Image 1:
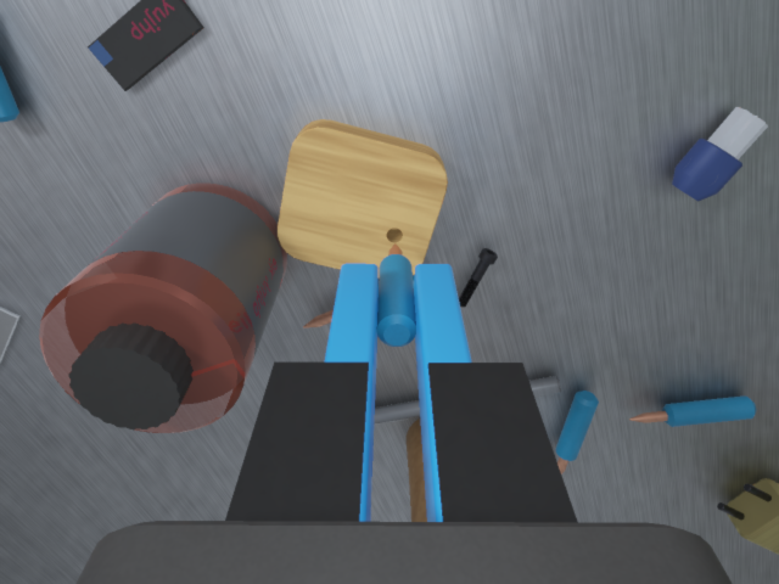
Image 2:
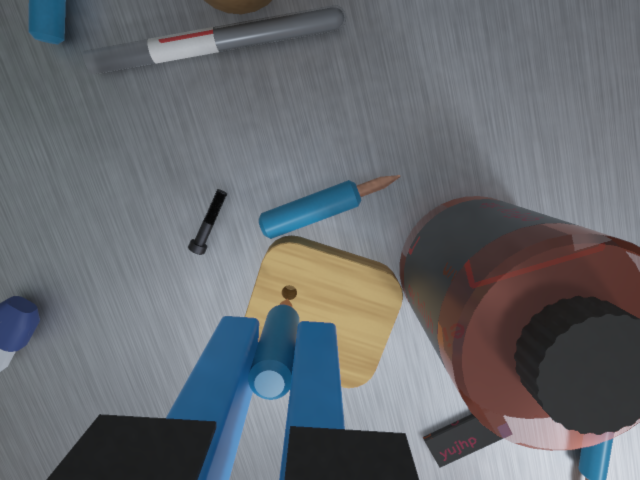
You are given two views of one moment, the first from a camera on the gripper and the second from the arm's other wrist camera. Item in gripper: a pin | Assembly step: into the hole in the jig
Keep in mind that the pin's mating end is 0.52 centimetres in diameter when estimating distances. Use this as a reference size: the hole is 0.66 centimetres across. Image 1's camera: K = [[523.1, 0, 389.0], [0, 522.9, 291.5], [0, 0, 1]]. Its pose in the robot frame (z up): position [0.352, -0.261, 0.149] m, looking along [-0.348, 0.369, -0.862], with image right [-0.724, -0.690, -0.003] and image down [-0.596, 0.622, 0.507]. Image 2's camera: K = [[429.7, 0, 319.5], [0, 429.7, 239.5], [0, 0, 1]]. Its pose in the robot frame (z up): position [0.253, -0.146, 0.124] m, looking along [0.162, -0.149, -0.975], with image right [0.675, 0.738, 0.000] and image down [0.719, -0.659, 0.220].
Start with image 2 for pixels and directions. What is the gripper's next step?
It's lined up and straight, so slide it straight in.
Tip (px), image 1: [395, 244]
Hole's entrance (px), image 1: [394, 235]
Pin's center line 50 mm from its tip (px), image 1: [396, 312]
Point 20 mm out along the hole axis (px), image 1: [394, 257]
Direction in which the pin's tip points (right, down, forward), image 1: [0.00, -0.51, 0.86]
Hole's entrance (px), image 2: [289, 292]
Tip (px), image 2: [287, 299]
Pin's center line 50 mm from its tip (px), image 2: [274, 361]
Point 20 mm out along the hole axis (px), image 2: [285, 310]
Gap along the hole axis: 8.5 mm
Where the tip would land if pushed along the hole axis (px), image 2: [288, 292]
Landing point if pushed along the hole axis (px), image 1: [395, 235]
